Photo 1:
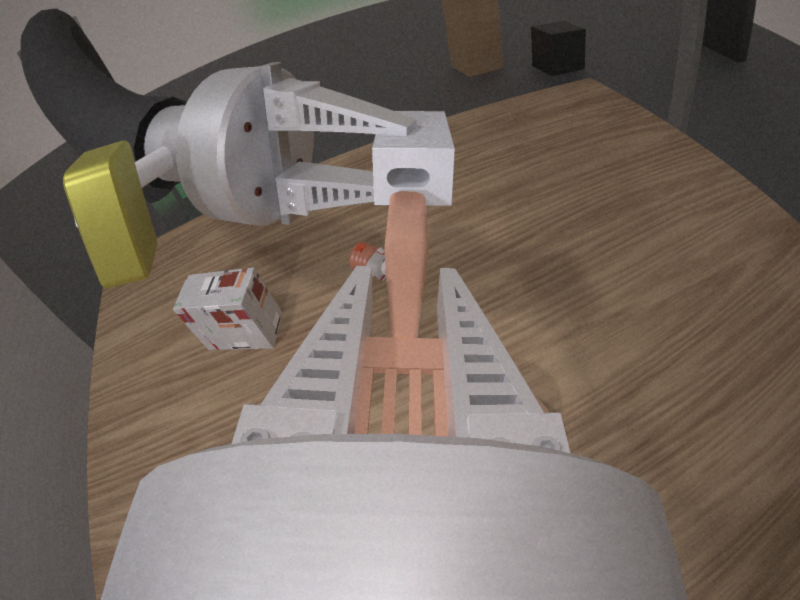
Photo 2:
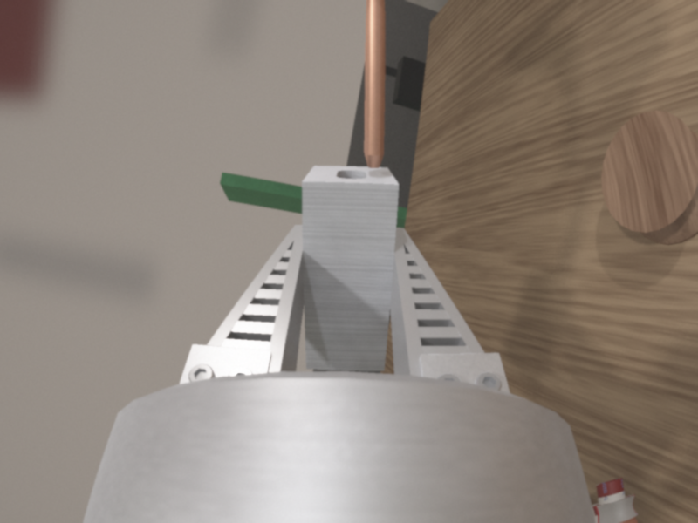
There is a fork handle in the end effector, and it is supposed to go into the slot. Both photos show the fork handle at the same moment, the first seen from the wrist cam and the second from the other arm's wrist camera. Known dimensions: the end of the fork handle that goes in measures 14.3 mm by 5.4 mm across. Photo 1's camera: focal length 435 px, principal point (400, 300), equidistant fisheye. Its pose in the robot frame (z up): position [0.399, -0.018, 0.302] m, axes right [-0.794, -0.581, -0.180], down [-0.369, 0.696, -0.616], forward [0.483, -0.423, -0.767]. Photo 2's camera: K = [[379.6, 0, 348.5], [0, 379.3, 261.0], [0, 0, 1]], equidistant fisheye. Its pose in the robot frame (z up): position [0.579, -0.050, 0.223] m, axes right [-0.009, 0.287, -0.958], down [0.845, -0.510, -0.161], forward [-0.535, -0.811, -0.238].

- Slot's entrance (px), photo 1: (408, 177)
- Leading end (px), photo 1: (407, 194)
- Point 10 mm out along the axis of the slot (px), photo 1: (408, 187)
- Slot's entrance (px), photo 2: (351, 174)
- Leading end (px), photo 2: (373, 166)
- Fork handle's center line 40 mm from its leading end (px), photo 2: (374, 33)
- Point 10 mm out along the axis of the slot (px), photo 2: (352, 141)
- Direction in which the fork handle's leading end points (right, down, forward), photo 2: [-0.01, 0.93, 0.37]
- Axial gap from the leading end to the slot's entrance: 0.26 cm
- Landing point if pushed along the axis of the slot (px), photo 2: (373, 175)
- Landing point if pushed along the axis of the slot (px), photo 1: (407, 192)

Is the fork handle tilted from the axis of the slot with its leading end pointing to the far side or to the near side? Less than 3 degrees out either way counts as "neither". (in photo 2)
neither

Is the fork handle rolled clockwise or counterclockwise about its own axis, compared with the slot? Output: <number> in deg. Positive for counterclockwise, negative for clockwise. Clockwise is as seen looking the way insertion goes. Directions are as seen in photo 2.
-1

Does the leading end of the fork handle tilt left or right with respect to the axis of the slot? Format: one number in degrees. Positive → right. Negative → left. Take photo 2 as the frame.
+1
